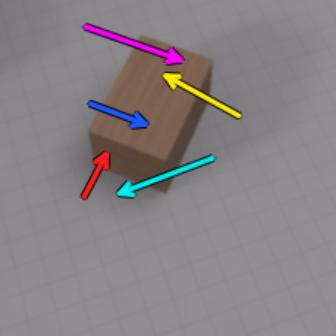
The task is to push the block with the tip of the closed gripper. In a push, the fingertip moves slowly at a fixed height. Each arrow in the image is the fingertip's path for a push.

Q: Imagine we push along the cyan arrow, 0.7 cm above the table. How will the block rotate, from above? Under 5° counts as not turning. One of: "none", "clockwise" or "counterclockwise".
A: clockwise
